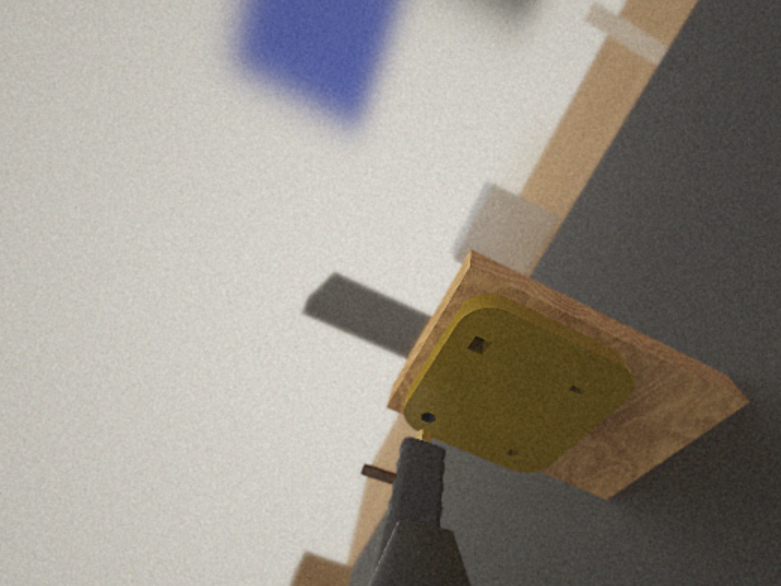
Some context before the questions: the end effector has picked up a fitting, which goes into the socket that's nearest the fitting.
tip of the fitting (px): x=424, y=433
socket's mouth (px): x=428, y=417
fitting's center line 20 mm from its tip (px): x=414, y=508
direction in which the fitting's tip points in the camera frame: [0.10, -0.48, 0.87]
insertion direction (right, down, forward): [0.12, -0.54, 0.83]
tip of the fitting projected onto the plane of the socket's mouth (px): x=428, y=410
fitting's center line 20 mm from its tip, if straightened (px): x=412, y=512
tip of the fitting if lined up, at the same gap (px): x=424, y=440
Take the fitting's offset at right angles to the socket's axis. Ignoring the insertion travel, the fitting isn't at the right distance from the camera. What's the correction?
Move it farther from the camera.
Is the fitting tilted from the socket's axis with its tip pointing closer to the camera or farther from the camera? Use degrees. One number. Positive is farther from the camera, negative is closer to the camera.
+4
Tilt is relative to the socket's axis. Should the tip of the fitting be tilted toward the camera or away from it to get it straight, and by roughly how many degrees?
Toward the camera, 4°
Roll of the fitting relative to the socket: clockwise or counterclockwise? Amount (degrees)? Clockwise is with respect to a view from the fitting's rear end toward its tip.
Hard to tell from this view: probably between 9° clockwise and 28° counterclockwise. A closer look or another angle would help.
